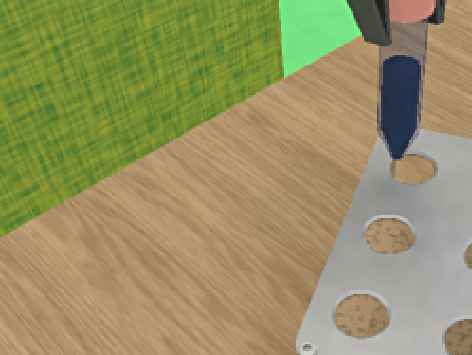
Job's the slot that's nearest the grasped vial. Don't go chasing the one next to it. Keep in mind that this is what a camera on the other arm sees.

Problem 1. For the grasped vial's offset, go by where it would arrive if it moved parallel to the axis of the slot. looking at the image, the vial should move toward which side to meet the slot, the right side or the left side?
the right side
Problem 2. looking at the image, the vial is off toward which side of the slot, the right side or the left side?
the left side
